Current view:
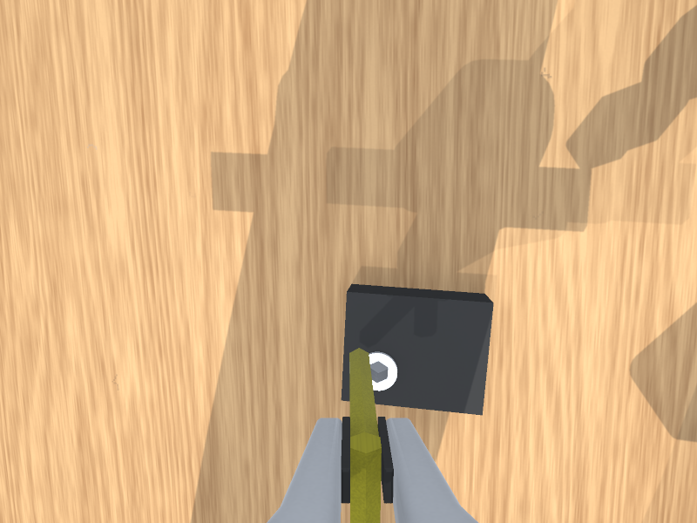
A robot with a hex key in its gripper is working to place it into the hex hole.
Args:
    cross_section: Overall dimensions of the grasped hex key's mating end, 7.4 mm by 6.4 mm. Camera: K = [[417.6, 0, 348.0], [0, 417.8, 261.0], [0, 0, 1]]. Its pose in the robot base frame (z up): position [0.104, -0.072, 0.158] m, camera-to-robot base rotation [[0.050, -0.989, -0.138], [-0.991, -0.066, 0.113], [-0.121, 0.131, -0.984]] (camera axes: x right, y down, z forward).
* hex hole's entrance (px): (377, 372)
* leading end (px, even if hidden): (359, 357)
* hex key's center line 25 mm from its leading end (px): (361, 394)
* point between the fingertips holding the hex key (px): (363, 430)
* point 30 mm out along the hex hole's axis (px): (372, 413)
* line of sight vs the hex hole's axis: 23°
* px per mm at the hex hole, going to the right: 2.8
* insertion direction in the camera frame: [0.12, -0.13, 0.98]
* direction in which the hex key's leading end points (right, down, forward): [0.00, -0.18, 0.98]
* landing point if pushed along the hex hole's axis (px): (361, 349)
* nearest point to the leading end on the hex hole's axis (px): (376, 380)
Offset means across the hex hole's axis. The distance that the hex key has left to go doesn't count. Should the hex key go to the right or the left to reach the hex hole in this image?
The right
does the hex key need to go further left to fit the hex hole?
no
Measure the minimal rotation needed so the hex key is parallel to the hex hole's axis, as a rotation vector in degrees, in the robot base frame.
[-7, 2, 0]
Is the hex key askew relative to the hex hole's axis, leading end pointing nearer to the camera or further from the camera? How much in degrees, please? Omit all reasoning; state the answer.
1° nearer
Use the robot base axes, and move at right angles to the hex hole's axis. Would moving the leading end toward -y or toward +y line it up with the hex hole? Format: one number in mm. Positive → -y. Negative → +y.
6.3
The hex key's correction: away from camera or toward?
Away from the camera.
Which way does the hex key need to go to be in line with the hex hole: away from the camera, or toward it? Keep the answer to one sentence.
It needs to go away from the camera.
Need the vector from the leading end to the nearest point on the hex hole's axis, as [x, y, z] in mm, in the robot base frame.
[-7.6, -6.3, 0.0]
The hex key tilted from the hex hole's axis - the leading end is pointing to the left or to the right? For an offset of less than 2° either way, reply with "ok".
left
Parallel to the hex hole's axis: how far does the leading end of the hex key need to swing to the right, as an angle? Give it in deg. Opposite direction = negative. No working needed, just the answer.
7
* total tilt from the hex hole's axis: 7°
